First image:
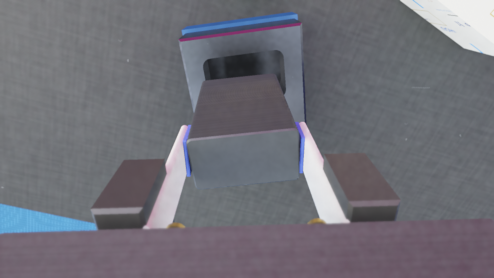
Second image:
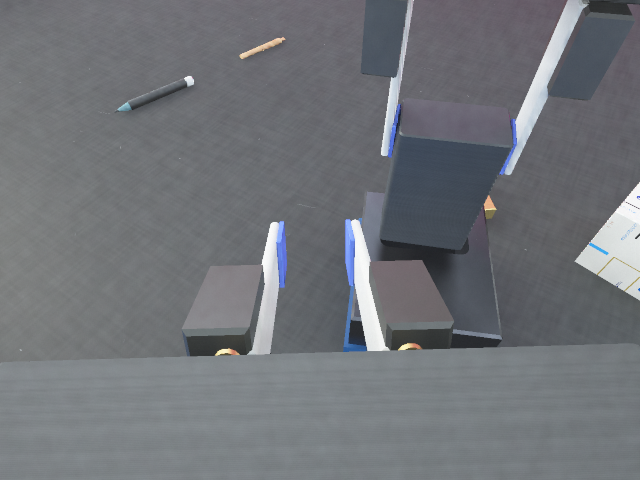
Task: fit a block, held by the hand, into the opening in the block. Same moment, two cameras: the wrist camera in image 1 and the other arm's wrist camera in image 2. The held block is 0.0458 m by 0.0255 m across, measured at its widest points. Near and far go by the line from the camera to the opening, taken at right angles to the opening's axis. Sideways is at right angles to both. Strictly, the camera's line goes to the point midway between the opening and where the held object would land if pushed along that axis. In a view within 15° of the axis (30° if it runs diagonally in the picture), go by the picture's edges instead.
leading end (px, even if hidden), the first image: (240, 96)
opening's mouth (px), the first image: (245, 78)
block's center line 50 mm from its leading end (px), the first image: (243, 133)
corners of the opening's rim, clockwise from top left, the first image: (201, 59), (283, 48), (286, 96), (210, 106)
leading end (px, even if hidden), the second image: (420, 227)
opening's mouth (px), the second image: (423, 230)
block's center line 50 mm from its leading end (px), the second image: (441, 163)
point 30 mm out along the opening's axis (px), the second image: (434, 195)
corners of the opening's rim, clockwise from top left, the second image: (382, 206), (465, 215), (469, 255), (379, 245)
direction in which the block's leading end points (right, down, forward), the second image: [0.01, 0.57, 0.82]
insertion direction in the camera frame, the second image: [0.02, 0.62, 0.79]
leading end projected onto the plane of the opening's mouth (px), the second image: (417, 239)
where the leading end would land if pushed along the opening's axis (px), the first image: (240, 91)
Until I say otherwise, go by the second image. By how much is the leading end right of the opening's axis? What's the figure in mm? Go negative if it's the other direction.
-2.3
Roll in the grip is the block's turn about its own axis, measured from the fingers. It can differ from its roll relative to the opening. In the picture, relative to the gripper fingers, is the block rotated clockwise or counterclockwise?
It's rotated counterclockwise.
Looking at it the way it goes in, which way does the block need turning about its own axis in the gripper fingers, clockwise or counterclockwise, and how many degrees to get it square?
4° clockwise
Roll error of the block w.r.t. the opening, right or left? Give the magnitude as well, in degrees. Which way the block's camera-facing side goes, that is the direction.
left, 2°
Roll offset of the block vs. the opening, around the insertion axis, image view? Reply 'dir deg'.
cw 2
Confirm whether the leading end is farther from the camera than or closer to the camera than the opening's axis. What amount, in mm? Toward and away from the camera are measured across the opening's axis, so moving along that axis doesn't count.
closer, 8.5 mm
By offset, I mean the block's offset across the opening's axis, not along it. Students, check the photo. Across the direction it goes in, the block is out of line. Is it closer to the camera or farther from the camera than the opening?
Closer
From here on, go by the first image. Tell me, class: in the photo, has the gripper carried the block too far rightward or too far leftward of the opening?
It has carried it too far leftward.
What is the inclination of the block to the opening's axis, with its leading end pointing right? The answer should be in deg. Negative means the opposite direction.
-1
